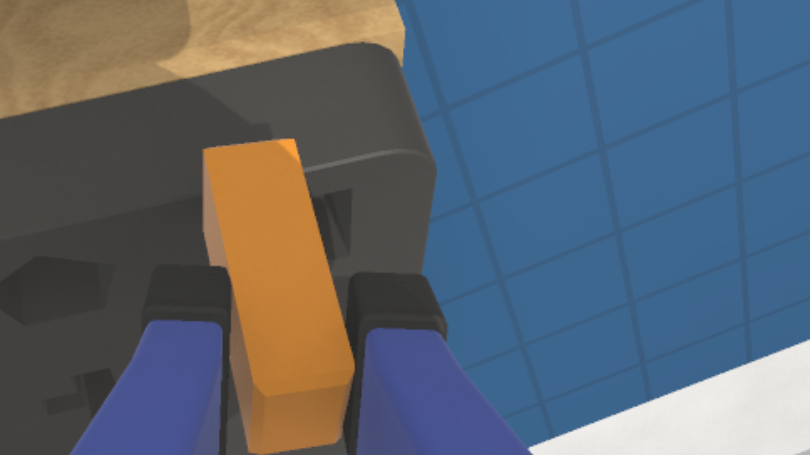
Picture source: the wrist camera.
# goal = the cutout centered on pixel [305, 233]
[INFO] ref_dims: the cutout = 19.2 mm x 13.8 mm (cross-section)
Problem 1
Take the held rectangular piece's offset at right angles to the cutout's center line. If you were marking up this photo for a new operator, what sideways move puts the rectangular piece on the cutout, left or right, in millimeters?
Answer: Right, 6 mm
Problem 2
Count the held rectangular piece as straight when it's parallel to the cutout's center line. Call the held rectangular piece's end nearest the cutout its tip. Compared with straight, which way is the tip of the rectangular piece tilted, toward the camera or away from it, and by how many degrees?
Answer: Away from the camera, 5.1°
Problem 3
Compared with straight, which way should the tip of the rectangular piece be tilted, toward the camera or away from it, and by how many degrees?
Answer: Toward the camera, 5.1°
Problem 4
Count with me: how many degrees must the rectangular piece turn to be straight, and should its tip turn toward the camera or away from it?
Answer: 5.1 degrees, toward the camera.
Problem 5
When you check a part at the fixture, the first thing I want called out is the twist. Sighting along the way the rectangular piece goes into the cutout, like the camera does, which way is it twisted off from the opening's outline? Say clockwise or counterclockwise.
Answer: clockwise
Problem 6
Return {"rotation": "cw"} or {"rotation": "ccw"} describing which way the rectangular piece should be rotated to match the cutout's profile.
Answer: {"rotation": "ccw"}
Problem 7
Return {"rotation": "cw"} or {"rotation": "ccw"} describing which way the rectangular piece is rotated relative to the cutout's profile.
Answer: {"rotation": "cw"}
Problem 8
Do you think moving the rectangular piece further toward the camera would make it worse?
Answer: Yes
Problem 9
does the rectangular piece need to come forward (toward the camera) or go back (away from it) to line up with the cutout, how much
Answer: back, 20 mm
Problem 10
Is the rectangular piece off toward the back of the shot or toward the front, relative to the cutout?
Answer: Toward the front
